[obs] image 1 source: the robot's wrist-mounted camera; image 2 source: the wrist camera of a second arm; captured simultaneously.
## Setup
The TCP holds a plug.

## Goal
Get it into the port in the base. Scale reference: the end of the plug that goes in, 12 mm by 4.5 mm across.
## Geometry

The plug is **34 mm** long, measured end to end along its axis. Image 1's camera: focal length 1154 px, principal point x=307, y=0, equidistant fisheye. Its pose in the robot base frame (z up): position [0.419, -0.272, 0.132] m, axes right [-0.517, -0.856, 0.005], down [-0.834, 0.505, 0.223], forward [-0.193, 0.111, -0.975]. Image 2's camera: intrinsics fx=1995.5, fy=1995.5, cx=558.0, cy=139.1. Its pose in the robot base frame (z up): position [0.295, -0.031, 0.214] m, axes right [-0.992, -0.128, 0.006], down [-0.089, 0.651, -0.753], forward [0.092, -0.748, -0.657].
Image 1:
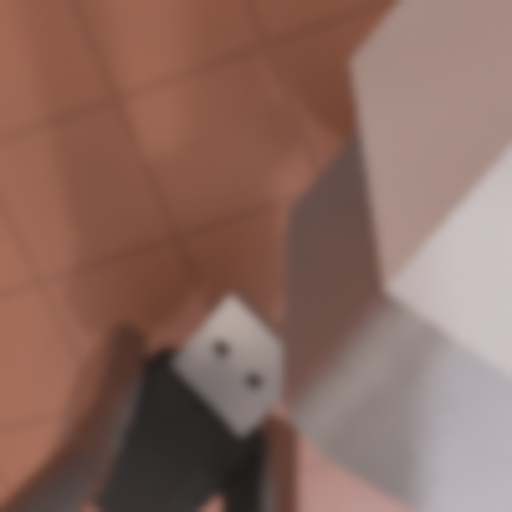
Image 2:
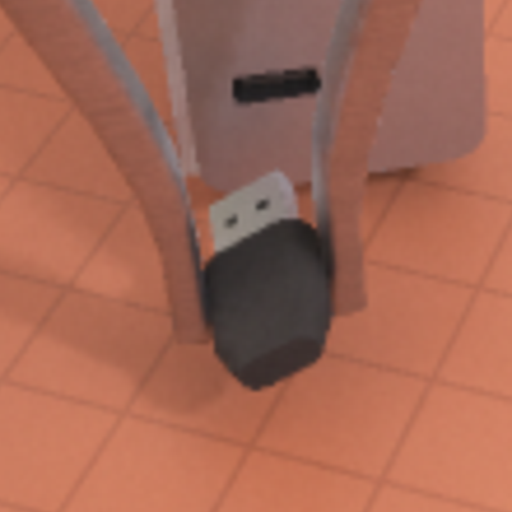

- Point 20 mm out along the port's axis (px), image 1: x=266, y=463
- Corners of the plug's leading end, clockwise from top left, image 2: x=207, y=206, x=277, y=167, x=293, y=186, x=223, y=224
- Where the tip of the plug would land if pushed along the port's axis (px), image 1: x=335, y=260
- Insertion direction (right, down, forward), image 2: [-0.23, -0.64, 0.73]
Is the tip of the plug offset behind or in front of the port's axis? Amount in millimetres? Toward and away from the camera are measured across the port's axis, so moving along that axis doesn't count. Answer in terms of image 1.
8.2 mm behind
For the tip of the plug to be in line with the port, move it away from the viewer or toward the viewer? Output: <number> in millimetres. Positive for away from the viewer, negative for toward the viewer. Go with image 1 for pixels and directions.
-8.2
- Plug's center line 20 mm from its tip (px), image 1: x=172, y=439
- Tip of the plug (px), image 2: x=250, y=196
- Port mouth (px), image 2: x=276, y=86
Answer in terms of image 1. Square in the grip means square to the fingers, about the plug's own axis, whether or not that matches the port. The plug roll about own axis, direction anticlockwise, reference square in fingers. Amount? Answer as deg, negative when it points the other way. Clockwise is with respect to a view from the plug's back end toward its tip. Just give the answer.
26
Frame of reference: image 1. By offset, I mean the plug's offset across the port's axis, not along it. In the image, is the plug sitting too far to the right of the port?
No
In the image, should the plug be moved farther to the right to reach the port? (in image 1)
Yes
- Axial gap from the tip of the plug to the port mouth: 10.7 mm
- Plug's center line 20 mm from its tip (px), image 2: x=267, y=292
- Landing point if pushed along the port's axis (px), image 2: x=242, y=148
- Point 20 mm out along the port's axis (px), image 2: x=294, y=175
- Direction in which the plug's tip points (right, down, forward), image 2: [-0.23, -0.64, 0.73]
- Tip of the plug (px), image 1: x=275, y=327
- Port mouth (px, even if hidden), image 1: x=385, y=339
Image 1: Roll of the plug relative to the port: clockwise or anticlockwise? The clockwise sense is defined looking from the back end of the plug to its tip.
Anticlockwise
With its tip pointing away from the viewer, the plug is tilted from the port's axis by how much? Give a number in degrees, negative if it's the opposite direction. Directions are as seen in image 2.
0
